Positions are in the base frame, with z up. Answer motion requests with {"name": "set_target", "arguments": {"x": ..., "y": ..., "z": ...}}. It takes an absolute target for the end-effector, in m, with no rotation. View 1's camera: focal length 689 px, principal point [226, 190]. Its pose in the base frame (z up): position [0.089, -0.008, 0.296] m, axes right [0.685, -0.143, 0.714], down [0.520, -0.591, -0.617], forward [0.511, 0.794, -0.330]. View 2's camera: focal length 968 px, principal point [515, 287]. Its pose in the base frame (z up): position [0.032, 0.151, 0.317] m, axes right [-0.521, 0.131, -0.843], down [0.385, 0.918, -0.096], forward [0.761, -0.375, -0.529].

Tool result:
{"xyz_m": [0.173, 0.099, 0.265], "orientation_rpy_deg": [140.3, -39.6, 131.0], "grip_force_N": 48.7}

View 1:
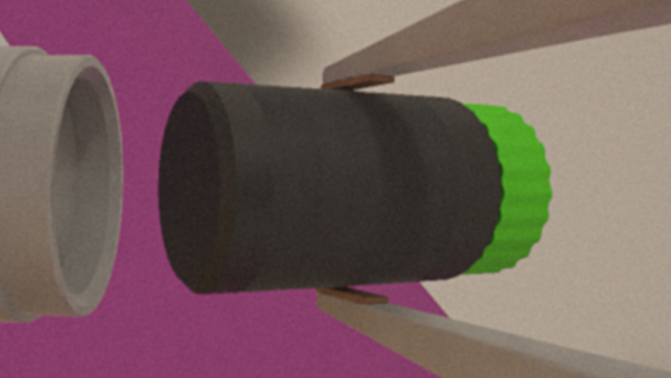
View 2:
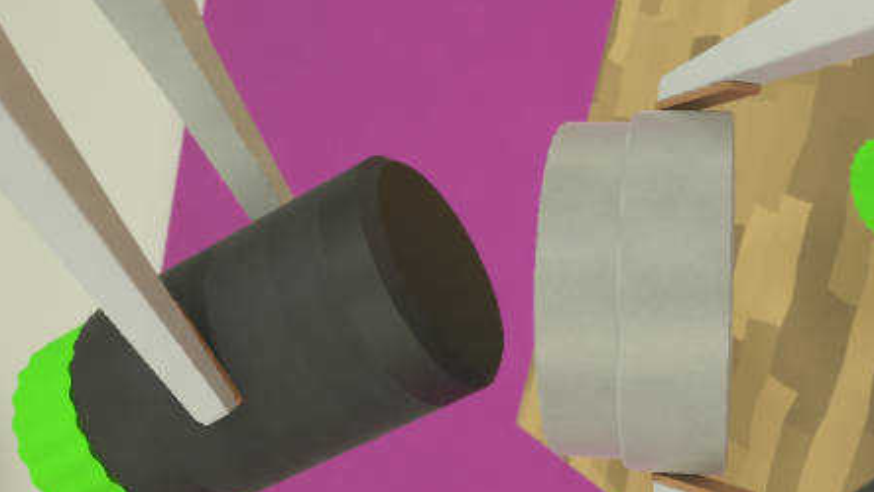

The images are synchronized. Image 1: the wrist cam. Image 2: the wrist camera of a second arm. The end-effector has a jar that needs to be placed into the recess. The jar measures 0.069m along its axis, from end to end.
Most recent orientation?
[140.3, -39.6, 131.0]
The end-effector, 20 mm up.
{"name": "set_target", "arguments": {"x": 0.173, "y": 0.099, "z": 0.285}}
